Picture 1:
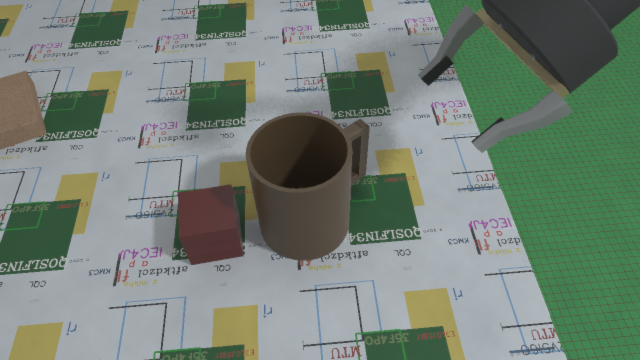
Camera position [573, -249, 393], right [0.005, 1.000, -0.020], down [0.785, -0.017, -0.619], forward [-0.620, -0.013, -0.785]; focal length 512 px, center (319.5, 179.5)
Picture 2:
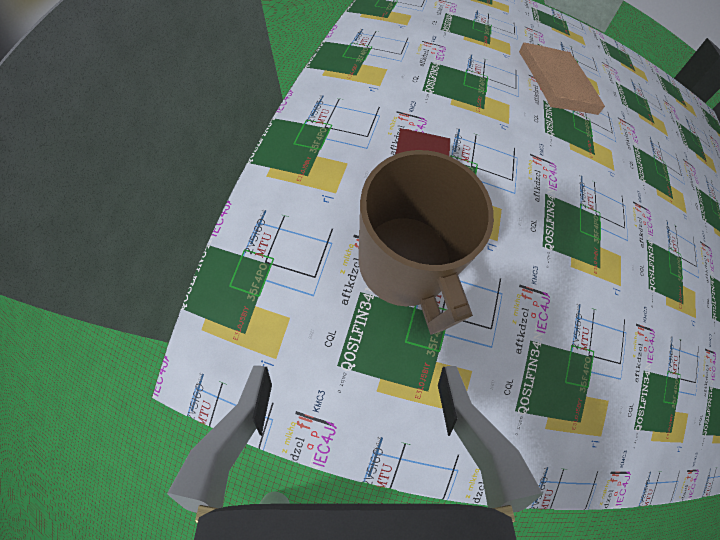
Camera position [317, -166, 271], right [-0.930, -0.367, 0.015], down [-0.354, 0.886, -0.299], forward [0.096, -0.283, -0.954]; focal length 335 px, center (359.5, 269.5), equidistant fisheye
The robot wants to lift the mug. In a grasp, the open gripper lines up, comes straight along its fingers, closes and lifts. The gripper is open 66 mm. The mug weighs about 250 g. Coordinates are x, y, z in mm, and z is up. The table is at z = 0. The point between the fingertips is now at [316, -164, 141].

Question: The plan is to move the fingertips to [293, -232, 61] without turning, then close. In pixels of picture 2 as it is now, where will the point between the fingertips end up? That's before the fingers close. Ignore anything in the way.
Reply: [426, 289]

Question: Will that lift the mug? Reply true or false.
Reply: true

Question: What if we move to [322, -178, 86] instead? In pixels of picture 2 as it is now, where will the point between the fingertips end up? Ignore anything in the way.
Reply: [355, 348]

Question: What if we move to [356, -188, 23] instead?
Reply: [317, 324]

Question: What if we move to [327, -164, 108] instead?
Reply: [333, 368]

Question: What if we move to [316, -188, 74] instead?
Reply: [369, 338]
